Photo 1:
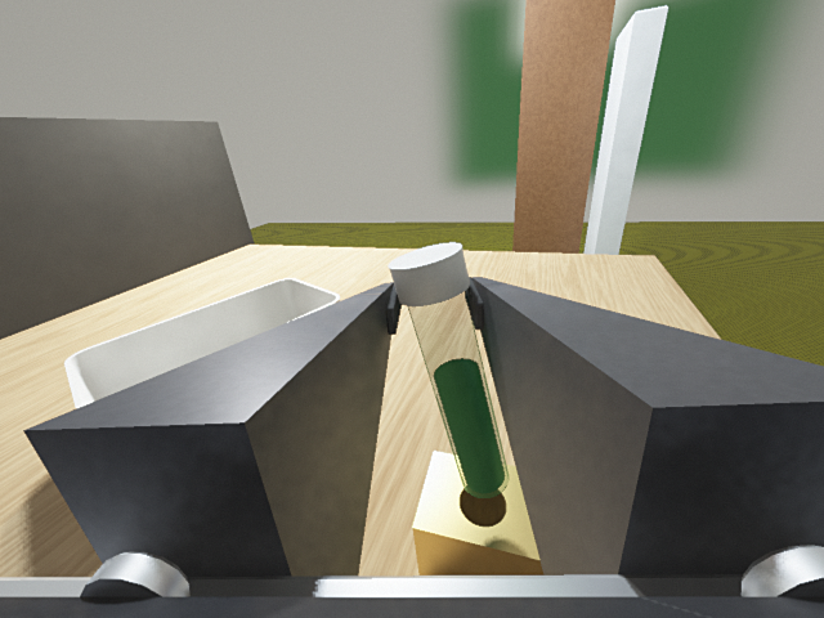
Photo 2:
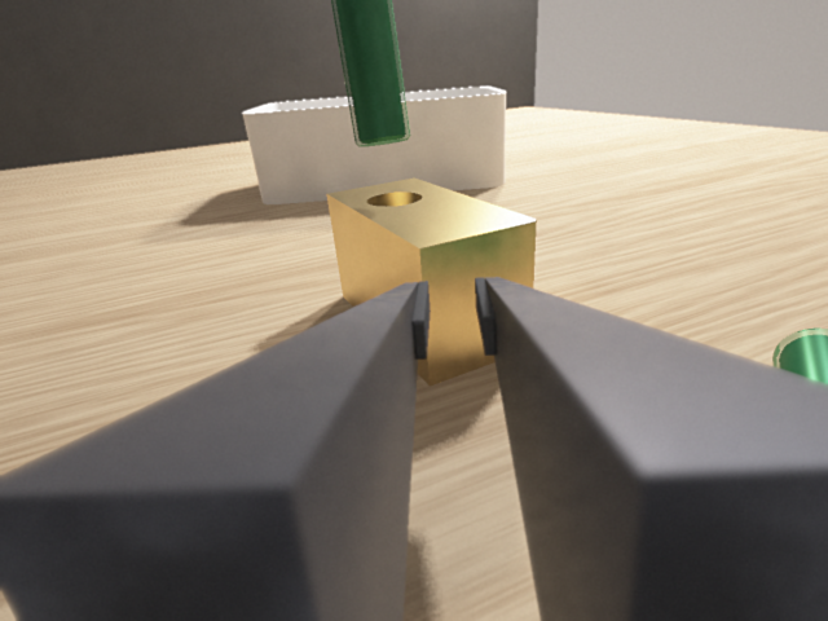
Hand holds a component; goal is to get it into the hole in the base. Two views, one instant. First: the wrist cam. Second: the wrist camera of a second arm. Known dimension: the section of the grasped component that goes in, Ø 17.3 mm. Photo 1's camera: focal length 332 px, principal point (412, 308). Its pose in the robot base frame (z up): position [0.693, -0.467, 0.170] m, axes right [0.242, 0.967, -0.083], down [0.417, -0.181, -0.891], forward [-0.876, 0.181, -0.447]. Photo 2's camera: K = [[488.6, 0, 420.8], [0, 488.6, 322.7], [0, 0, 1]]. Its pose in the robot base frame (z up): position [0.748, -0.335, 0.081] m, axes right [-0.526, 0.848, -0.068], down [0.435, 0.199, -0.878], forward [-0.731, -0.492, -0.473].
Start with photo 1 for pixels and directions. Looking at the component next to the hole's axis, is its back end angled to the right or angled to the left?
left

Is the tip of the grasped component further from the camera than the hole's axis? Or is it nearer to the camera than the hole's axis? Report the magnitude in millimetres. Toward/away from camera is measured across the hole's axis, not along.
nearer, 2 mm

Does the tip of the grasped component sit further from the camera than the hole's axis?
no

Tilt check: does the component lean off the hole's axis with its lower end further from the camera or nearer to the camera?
nearer

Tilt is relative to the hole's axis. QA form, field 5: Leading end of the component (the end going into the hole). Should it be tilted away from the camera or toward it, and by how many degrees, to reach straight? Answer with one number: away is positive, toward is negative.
2°
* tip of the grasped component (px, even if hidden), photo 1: (485, 478)
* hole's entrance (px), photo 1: (482, 502)
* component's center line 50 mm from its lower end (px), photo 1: (454, 364)
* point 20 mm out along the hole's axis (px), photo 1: (483, 468)
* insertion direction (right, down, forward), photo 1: [0.08, 0.89, 0.45]
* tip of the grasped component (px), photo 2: (383, 143)
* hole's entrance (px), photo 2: (394, 199)
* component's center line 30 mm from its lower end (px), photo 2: (366, 34)
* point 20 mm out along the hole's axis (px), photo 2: (388, 134)
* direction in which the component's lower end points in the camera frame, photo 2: [0.14, 0.95, 0.29]
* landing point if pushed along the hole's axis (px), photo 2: (389, 200)
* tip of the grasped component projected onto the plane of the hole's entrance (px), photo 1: (484, 509)
